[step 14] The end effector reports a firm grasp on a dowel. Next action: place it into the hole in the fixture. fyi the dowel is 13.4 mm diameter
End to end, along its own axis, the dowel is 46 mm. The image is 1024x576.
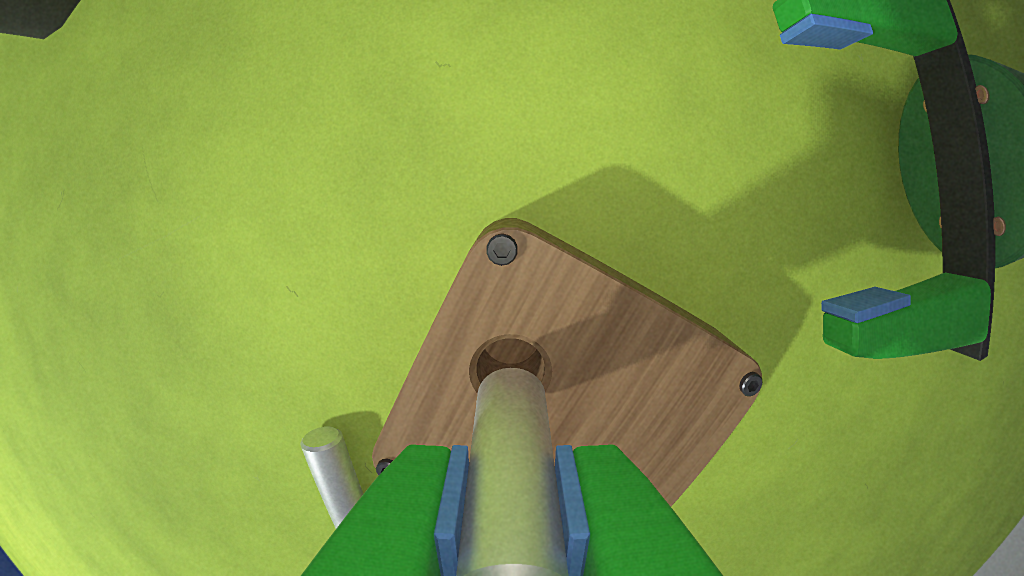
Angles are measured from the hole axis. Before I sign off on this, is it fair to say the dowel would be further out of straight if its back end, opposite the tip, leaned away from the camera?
Yes
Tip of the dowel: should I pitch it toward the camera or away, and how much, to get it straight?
Away, 4°
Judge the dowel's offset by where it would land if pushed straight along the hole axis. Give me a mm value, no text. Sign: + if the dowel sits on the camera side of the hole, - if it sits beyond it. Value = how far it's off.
-1.8
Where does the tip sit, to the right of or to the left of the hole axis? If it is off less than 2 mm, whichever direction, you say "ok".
ok
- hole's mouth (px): [510, 373]
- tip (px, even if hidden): [511, 394]
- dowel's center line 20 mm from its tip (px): [511, 461]
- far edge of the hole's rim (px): [510, 402]
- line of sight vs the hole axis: 26°
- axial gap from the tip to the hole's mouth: 6.0 mm
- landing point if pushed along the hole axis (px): [511, 380]
